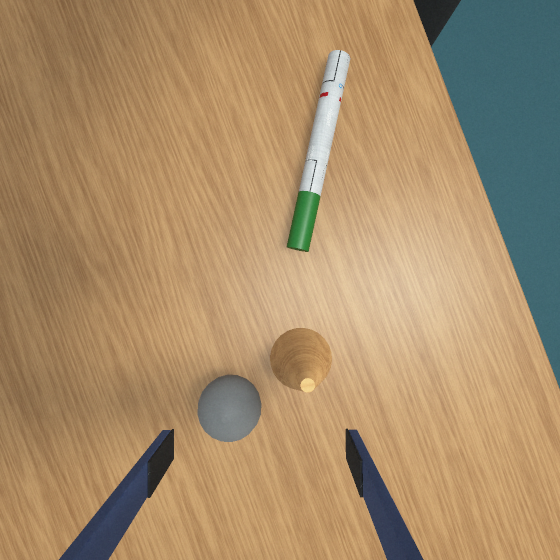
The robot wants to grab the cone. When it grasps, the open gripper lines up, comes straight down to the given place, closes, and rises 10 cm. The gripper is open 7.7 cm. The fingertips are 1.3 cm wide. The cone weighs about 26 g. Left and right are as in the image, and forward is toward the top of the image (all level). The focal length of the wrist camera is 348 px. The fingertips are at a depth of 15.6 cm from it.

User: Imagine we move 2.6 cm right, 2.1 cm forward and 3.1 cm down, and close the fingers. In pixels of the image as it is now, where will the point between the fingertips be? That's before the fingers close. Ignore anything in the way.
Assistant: [311, 378]

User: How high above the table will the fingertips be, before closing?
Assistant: 6.8 cm

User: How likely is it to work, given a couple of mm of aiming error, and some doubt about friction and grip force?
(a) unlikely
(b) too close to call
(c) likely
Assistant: a

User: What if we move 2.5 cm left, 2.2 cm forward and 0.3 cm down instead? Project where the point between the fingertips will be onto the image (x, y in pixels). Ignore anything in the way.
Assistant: [206, 391]

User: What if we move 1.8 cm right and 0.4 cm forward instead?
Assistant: [300, 434]
